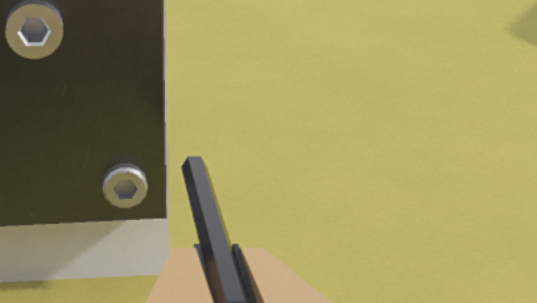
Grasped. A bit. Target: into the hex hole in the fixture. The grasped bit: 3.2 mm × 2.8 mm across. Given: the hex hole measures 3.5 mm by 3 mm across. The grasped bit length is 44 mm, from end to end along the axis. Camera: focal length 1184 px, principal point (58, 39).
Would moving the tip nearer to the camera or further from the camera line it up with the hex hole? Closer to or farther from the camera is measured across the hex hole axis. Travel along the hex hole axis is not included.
nearer
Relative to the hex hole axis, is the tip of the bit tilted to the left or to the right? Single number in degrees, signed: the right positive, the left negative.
2
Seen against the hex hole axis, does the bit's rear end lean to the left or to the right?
left
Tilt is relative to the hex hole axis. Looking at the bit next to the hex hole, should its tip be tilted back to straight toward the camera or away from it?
Its tip should be tilted back toward the camera.
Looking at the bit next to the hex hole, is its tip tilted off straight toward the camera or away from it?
Its tip is tilted off away from the camera.
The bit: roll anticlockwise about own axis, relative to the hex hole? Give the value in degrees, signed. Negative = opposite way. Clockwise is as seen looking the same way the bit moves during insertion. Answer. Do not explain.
-3
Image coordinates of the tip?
(194, 166)
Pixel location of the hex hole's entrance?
(34, 31)
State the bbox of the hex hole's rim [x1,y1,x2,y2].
[20, 19, 47, 43]
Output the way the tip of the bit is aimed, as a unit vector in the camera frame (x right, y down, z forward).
[0.03, -0.19, 0.98]
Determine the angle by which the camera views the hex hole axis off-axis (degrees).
18
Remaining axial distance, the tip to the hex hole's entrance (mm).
5.5 mm
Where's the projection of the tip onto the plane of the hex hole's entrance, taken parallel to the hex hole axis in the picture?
(188, 148)
